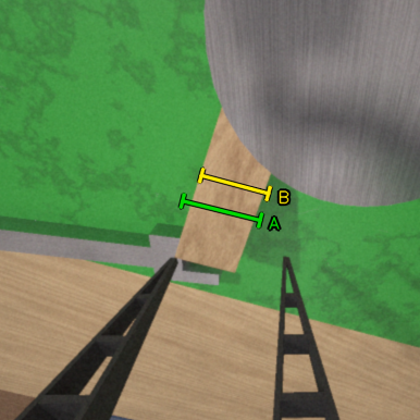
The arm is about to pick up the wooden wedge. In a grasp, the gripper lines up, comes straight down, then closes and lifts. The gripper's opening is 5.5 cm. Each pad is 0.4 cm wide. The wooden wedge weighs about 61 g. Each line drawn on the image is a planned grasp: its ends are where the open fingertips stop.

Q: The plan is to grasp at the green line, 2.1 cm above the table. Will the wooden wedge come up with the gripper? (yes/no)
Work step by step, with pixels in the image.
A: Open fingertips: [182, 200] and [260, 220]
Way in: clear.
The fingers overlap it by 0.9 cm from their tips.
Width at the pads: 4.2 cm
Once gripped, the pads press on it head-on.
Weight: about 61 g
Center of mass: [227, 202], 0.3 cm horizontally from the middle of where it's gripped
The pads can hold that.
Answer: yes
